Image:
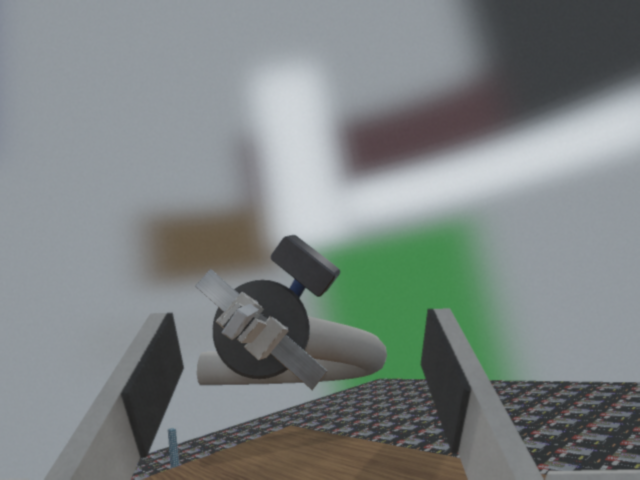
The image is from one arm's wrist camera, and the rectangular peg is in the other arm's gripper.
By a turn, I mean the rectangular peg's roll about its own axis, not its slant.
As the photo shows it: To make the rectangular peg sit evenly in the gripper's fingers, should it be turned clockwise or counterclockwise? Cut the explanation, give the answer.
Clockwise

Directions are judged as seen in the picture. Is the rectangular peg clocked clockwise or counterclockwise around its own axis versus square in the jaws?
Counterclockwise

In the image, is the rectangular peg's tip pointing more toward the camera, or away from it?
Toward
